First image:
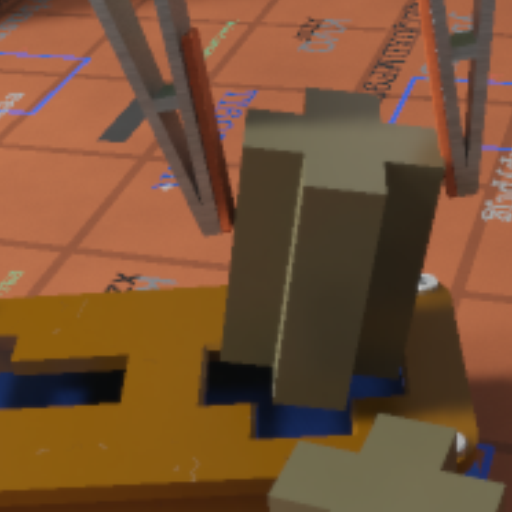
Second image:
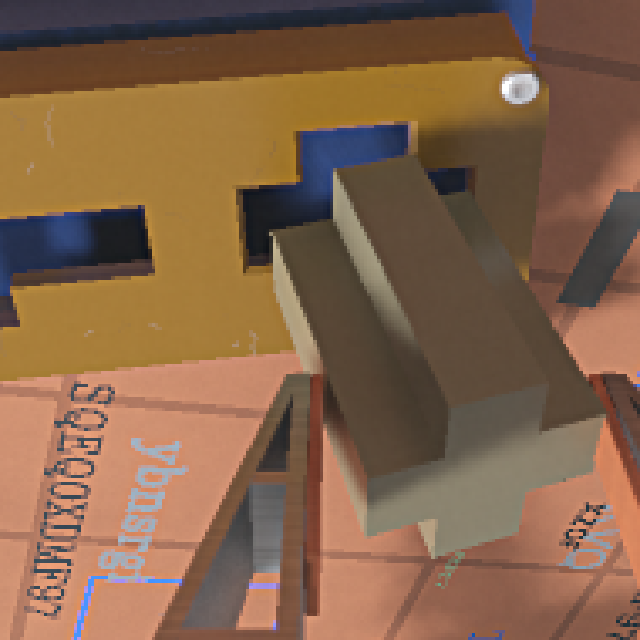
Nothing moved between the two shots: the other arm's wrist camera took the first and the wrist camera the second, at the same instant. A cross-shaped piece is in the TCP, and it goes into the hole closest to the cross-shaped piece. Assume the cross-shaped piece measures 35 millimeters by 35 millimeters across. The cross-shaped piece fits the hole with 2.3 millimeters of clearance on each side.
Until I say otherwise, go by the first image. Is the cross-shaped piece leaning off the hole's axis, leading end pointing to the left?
yes
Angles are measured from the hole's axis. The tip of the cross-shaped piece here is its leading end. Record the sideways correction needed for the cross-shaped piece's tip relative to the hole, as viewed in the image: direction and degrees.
Right, 10.6°
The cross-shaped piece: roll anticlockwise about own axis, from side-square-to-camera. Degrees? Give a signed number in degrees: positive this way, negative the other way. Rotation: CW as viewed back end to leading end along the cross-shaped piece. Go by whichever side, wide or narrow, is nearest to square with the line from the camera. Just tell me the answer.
5.3
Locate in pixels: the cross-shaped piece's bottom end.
[309, 347]
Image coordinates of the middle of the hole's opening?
[302, 368]
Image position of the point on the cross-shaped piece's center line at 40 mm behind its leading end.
[336, 179]
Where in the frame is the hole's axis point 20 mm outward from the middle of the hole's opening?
[295, 287]
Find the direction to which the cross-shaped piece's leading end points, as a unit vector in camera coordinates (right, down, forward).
[-0.10, 0.80, 0.59]
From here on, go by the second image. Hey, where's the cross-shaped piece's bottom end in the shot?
[371, 240]
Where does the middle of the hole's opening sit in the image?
[357, 221]
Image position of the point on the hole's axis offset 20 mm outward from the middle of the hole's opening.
[374, 302]
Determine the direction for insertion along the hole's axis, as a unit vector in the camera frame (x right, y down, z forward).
[-0.12, -0.58, 0.80]
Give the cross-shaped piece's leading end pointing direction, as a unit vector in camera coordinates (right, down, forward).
[-0.30, -0.59, 0.75]
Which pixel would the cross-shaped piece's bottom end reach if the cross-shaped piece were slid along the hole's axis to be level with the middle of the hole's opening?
[367, 220]
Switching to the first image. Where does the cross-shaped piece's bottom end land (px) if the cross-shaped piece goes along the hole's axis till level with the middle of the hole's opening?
[311, 367]
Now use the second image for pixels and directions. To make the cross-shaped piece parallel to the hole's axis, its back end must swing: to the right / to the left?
left
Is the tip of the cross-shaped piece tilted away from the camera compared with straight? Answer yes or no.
no
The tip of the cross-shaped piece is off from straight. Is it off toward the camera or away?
toward
